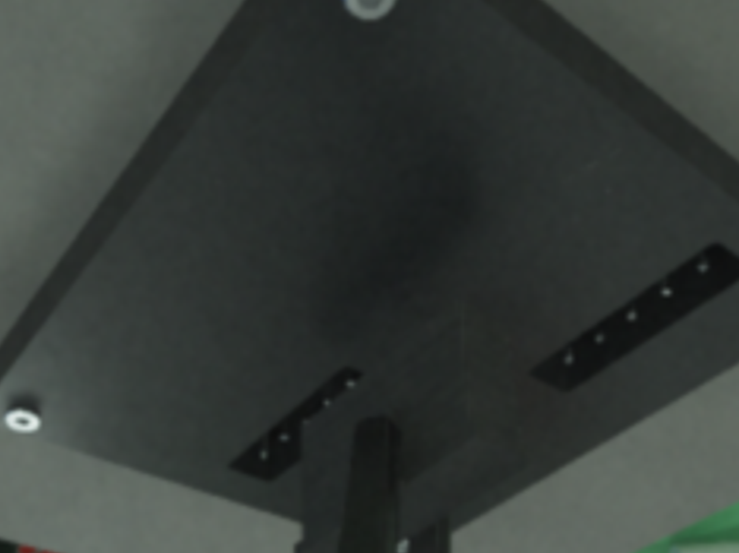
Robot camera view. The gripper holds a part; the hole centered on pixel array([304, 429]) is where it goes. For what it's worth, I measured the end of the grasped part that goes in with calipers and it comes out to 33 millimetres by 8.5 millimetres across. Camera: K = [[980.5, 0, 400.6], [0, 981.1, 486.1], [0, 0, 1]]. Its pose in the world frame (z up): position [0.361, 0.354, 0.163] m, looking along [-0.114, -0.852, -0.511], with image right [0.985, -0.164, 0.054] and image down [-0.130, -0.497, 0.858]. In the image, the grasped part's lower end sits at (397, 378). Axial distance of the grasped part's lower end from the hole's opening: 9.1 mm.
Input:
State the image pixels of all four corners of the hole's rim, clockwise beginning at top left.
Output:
(224, 467), (345, 364), (394, 386), (270, 483)

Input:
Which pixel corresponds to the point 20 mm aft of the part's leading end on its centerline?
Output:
(405, 510)

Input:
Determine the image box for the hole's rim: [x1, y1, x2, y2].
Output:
[224, 364, 394, 483]

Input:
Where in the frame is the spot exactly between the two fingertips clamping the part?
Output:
(405, 456)

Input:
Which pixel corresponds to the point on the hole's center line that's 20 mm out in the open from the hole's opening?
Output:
(305, 542)

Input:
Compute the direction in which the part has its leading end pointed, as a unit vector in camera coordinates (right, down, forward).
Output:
[-0.05, -0.86, 0.51]

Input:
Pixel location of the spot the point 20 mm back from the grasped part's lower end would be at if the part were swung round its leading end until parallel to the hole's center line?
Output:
(405, 510)

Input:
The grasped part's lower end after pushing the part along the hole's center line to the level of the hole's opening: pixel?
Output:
(393, 324)

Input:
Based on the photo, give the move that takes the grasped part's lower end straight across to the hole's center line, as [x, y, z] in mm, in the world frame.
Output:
[-17.9, -21.5, 0.0]

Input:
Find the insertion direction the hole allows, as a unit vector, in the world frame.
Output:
[0.00, 0.00, -1.00]

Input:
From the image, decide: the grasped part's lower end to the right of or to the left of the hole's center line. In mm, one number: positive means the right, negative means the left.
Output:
13

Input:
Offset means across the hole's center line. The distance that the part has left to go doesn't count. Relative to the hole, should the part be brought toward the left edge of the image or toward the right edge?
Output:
It should be brought toward the left edge.

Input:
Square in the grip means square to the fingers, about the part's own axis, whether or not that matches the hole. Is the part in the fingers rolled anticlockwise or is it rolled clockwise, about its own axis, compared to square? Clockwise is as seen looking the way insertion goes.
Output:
Anticlockwise

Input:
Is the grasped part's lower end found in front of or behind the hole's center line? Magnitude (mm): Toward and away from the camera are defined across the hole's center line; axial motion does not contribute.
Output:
In front, 25 mm

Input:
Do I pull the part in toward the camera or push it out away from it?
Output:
Push it out away from the camera, 25 mm.

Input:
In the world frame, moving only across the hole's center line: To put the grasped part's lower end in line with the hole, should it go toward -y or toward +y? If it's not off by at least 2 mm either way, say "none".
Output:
-y
